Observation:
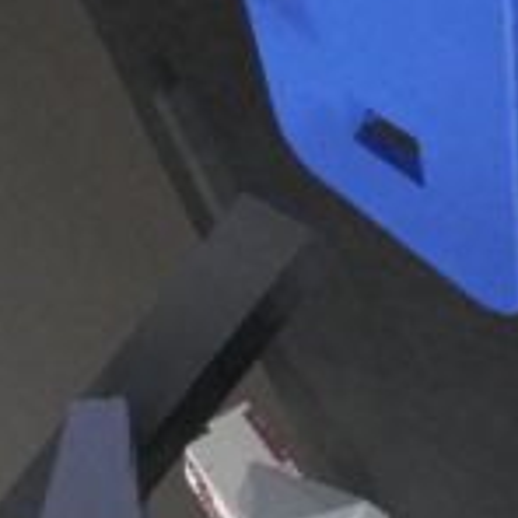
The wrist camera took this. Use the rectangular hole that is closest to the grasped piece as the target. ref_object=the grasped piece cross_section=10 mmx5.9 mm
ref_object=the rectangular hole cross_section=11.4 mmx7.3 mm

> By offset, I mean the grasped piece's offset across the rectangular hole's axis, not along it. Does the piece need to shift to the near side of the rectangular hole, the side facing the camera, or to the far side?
far
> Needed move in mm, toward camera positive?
-2.1 mm
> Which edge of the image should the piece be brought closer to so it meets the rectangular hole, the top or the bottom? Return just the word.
top
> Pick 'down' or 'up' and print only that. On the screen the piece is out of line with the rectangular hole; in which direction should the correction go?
up
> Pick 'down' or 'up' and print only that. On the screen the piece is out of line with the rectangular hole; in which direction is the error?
down
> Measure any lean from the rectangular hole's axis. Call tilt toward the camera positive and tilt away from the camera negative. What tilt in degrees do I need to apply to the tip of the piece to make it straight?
-7°
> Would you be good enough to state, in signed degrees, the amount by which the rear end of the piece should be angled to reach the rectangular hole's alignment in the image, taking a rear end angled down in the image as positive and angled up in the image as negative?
-20°
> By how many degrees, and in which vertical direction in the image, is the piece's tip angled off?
20° up
